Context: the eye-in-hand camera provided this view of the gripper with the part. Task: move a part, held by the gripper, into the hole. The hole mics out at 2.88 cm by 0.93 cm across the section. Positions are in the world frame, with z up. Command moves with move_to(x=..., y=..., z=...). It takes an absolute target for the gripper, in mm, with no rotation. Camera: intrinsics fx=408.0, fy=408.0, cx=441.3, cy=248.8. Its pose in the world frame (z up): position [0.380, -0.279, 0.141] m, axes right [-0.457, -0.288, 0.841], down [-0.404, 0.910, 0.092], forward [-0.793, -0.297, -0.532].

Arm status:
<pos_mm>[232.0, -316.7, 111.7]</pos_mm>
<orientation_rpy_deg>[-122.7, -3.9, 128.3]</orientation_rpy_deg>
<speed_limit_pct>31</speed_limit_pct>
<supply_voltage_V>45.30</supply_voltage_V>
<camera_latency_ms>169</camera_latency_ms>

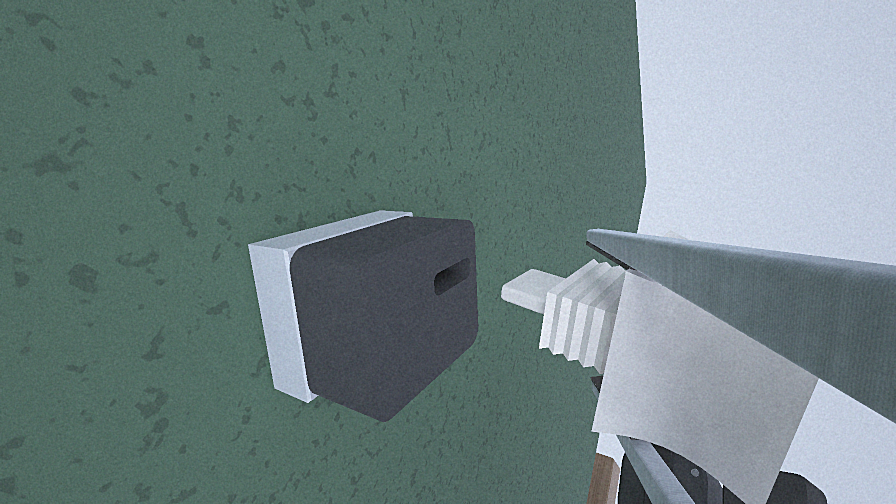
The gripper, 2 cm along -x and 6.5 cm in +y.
move_to(x=212.0, y=-251.7, z=111.7)
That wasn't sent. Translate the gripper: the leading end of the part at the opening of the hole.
move_to(x=235.4, y=-314.8, z=85.1)
